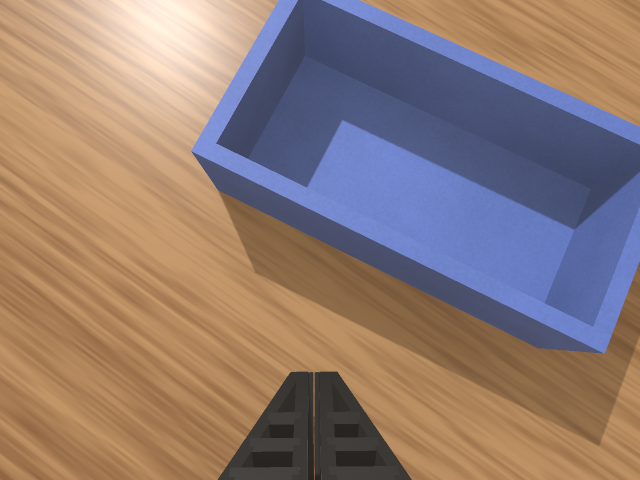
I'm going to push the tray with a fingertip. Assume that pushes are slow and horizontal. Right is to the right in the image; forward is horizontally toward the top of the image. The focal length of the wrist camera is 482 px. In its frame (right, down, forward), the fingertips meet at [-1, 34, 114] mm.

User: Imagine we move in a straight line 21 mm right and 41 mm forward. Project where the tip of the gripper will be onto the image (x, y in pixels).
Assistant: [396, 214]

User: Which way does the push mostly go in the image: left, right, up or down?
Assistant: up

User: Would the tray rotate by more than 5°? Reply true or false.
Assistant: false
